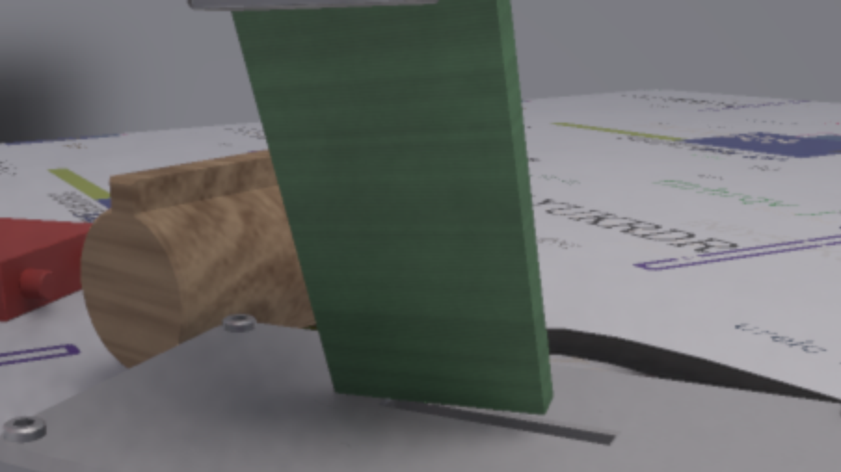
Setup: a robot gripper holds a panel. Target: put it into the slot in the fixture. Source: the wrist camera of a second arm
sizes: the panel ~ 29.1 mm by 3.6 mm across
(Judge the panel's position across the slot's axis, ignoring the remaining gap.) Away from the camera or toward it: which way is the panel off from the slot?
away

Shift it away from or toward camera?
Toward

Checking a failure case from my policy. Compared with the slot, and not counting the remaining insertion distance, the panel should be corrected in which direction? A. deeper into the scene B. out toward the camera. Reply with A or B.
B

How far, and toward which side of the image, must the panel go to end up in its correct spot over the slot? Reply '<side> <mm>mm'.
right 7mm

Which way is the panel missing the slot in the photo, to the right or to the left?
It's missing it to the left.

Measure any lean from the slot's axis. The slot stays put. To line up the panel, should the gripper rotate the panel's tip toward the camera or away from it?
Rotate the tip 18° toward the camera.

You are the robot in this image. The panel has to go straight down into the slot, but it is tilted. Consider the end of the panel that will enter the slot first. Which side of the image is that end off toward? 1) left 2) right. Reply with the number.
2

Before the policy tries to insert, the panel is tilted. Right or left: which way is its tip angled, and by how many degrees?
Right, 10 degrees
